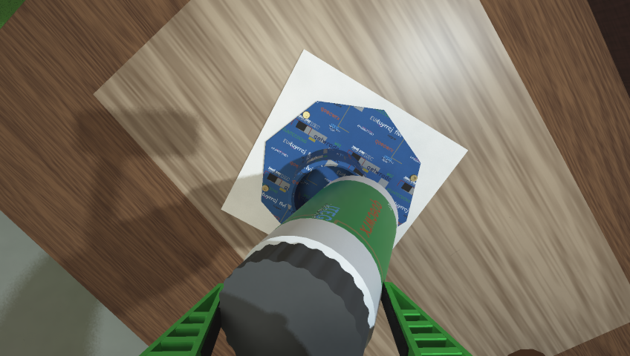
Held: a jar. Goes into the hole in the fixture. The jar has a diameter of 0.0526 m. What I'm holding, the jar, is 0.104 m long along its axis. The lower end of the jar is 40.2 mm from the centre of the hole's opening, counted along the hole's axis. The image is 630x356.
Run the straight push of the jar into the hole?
Not yet. Tilt the jar's tail end 17° right and 5° to the far side, pivoting on its leading end. Shift the jar 17.0 mm left and 5.4 mm to the far side. Then push it straight in.
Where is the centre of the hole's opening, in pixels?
(329, 201)
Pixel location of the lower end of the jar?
(355, 215)
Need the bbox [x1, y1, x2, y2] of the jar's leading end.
[319, 177, 395, 249]
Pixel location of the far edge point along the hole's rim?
(333, 233)
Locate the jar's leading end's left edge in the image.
(319, 214)
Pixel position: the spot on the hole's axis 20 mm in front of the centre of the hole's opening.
(329, 212)
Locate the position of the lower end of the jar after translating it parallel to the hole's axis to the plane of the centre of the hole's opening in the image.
(351, 192)
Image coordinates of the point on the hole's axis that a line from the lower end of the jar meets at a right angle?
(329, 224)
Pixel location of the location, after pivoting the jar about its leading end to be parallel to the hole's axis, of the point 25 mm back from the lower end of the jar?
(359, 233)
